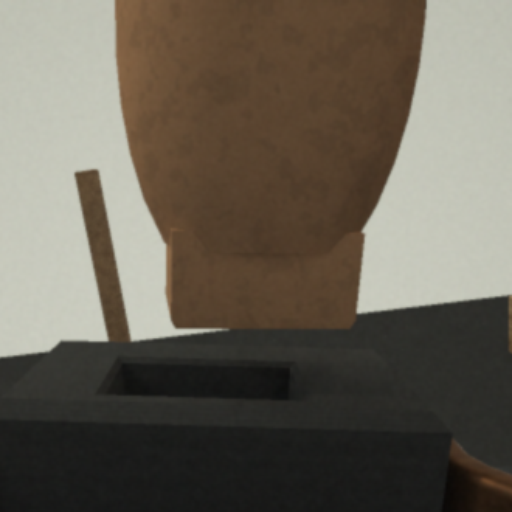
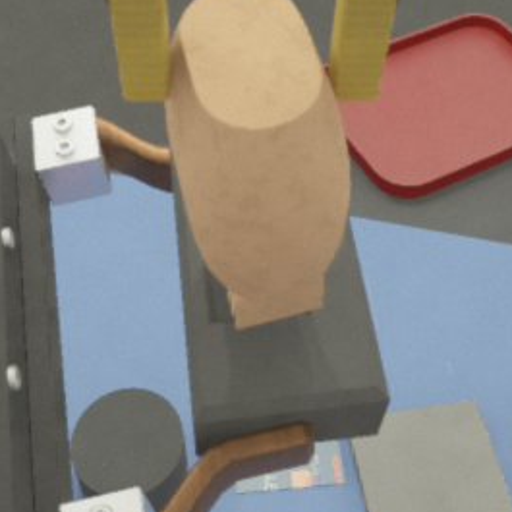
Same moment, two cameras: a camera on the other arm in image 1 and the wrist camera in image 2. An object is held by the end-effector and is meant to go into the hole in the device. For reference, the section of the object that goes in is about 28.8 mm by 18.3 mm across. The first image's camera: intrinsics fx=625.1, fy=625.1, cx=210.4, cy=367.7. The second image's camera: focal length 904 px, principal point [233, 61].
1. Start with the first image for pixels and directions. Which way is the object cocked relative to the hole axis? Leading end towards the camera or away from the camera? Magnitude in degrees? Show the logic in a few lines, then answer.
Leading end at [253, 315]
30 mm back along its center line: [264, 123]
If it were straight, that would be at [262, 124]
The difference has a component of 1.2 px towards the camera
At about 0.71 px/mm, that's 1.2 / 0.71 = 1.7 mm
Its back end leans asin(1.7 / 30) = 3° that way, so its leading end points away from the camera
So: Away, 3°

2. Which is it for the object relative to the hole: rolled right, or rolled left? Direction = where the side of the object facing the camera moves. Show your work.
Across its leading end, its midline runs from [172, 315] to [333, 315]
Matched to the hole, that would run from [172, 312] to [335, 317]
So it's rolled about 7° right
So: Right

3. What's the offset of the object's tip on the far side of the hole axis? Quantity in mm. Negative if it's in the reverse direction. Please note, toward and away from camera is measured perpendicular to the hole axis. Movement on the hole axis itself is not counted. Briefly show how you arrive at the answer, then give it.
The first image: leading end at [253, 315], hole at [205, 376]
The second image: leading end at [261, 260], hole at [250, 251]
Let g be the gap along the axis, d the offset away from the first image's camera, and s the offset to the right in the first image
s ≈ 7.8 mm
In the first image it looks 10.5 mm out along the axis: 0.96 g + 0.29 d - 0.01 s = 10.5
In the second image it looks 2.6 mm across the axis (right is positive): 0.99 d + 0.13 s = 2.6
Solving: g = 10.5 mm, d = 1.6 mm
So: 1.6

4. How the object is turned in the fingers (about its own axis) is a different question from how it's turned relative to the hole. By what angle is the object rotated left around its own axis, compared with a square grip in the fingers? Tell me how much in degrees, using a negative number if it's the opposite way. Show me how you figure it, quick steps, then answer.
Across its leading end, its midline runs from [172, 315] to [333, 315]
Square in the fingers, that would run from [173, 310] to [336, 320]
So it's rolled about 14° right
So: -14
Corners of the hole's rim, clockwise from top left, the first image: [122, 357], [290, 362], [305, 398], [102, 392]
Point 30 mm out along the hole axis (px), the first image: [210, 193]
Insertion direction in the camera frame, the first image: [-0.03, 0.96, 0.28]
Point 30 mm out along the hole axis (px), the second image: [252, 182]
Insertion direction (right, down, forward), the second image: [0.00, 0.64, 0.77]
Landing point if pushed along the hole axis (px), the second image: [260, 282]
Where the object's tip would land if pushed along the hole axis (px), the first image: [251, 375]
